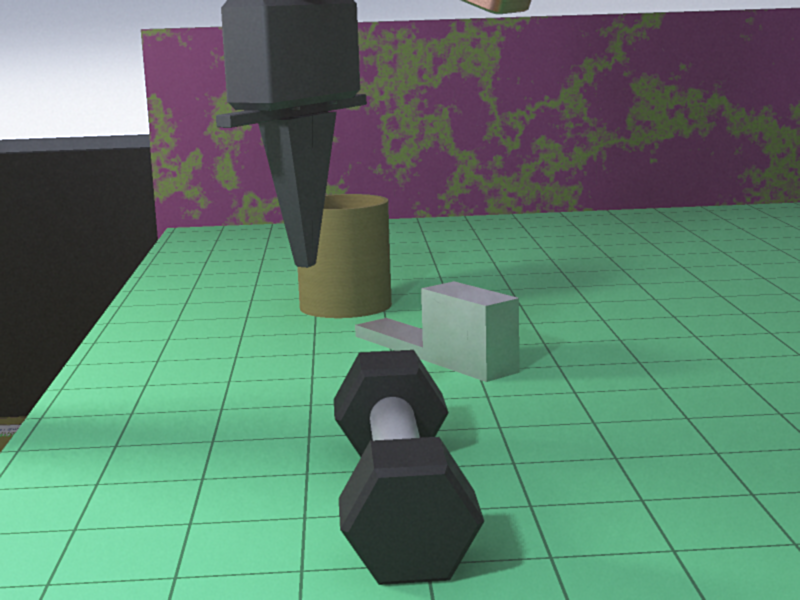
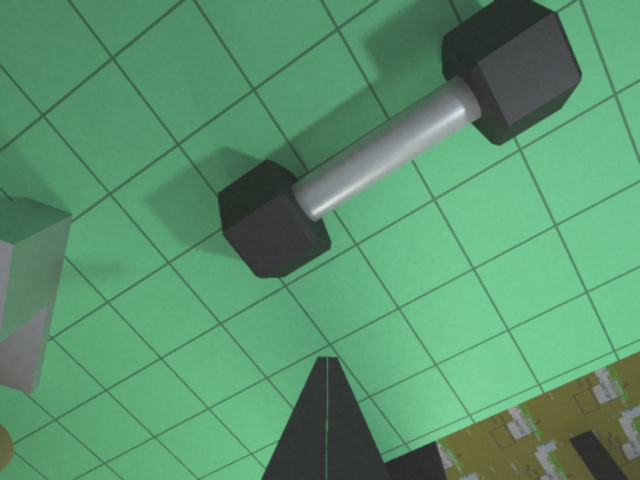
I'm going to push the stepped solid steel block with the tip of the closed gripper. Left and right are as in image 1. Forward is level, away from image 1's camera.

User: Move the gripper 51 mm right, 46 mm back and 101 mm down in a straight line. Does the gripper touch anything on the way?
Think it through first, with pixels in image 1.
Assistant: Path of the gripper's tip: (305, 266) to (407, 473)
Height above the table: 111 mm to 10 mm
After 88 mm, a finger hits the dumbbell at (386, 412).
Answer: Yes.
